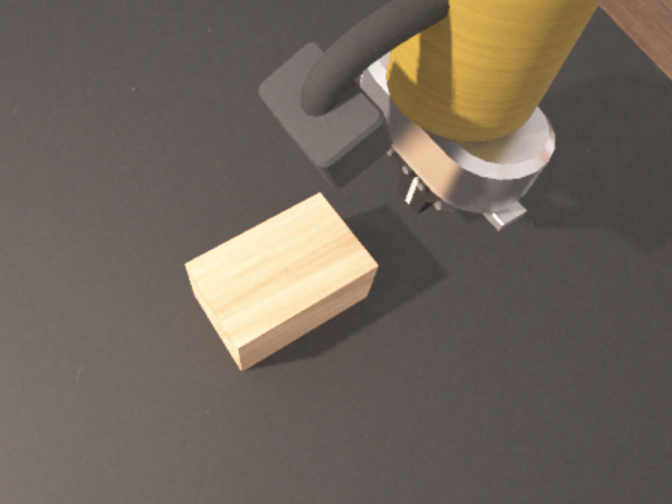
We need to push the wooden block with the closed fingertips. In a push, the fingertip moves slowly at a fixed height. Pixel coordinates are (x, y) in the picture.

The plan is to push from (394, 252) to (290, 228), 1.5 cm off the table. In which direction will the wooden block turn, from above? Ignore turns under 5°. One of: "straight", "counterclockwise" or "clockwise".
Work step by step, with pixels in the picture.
In the picture, it goes mostly left.
The center of mass is at (281, 281).
The push's line passes above the center of mass.
Pushing left, above the center of mass, turns it counterclockwise.
Answer: counterclockwise
